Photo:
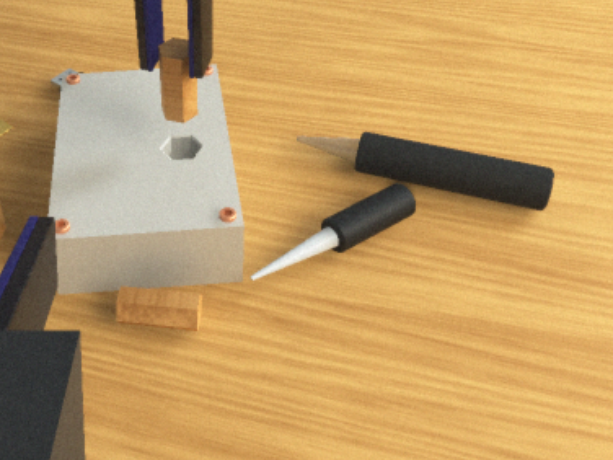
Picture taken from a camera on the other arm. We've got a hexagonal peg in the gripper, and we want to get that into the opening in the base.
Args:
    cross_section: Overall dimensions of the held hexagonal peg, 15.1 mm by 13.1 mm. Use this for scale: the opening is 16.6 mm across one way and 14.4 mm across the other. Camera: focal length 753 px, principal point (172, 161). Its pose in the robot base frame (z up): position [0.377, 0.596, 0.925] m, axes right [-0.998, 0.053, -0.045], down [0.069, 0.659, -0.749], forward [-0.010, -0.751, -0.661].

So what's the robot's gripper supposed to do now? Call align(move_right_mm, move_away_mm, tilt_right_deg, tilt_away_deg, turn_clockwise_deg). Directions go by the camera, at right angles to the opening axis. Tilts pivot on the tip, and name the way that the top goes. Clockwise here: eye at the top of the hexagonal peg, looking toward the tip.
align(0.0, -0.1, 0, 2, -21)
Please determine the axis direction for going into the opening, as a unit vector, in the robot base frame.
[0.00, 0.00, -1.00]
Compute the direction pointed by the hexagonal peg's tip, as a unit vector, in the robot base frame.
[0.00, -0.03, -1.00]
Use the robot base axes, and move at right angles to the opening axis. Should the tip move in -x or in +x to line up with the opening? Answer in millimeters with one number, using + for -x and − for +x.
0
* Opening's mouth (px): (181, 147)
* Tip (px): (179, 111)
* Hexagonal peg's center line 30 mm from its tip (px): (177, 49)
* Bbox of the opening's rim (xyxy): [162, 135, 200, 158]
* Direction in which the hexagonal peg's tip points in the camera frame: [0.04, 0.73, 0.68]
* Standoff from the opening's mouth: 19 mm
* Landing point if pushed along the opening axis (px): (181, 146)
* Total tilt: 2 degrees
